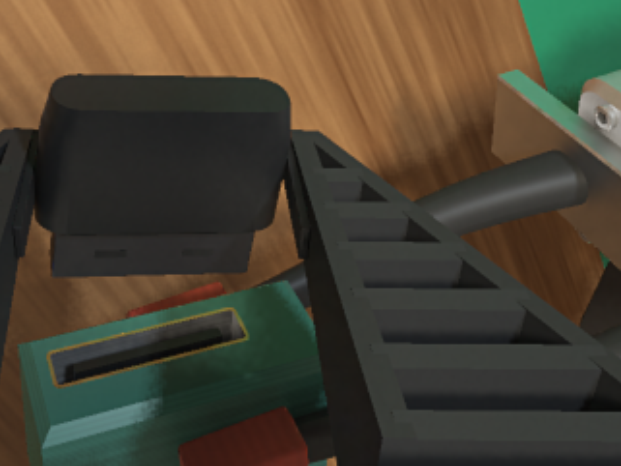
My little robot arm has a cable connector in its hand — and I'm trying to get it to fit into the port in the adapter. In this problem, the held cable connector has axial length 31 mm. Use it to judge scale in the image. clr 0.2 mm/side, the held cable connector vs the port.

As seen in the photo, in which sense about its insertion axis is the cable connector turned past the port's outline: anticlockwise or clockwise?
clockwise
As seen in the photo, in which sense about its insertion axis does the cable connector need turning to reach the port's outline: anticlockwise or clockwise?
anticlockwise
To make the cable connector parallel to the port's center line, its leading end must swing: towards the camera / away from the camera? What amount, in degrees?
1.4° away
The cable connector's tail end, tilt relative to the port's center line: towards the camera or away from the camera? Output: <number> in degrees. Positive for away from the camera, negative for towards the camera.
1.4
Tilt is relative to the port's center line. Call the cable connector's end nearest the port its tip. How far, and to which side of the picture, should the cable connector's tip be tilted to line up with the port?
6.2° to the right
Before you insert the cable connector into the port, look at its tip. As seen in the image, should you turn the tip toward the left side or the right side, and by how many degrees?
The right side, 6.2 degrees
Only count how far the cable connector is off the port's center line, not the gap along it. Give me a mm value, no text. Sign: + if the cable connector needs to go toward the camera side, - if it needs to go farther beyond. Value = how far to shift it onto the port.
4.1
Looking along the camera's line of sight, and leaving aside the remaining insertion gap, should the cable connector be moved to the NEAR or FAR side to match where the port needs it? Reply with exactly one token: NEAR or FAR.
NEAR
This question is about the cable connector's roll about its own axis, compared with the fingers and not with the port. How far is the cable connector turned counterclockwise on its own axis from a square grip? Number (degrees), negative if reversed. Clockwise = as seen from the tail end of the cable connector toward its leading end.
9.3
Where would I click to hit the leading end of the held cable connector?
x=148, y=263
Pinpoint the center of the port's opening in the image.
x=149, y=345
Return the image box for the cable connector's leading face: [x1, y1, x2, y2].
[49, 248, 247, 279]
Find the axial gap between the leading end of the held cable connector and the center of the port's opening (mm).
13.6
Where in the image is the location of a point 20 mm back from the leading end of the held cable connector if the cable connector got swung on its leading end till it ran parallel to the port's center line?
x=148, y=159
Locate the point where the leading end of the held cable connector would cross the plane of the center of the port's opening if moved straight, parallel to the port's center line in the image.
x=148, y=326
